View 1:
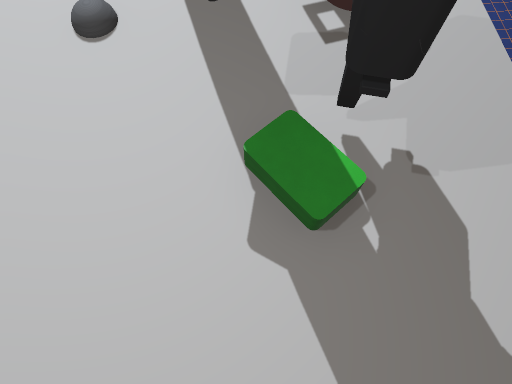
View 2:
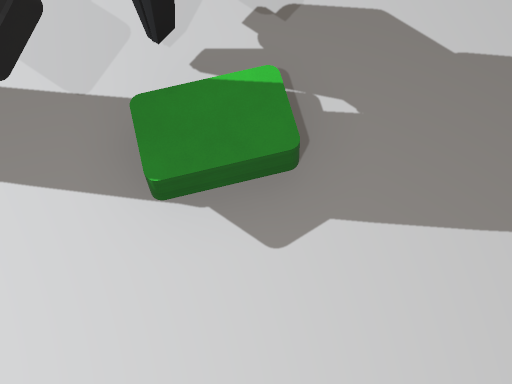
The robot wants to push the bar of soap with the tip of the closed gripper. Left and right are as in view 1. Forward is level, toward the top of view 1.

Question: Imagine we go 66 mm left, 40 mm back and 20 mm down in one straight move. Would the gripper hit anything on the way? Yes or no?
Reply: Yes
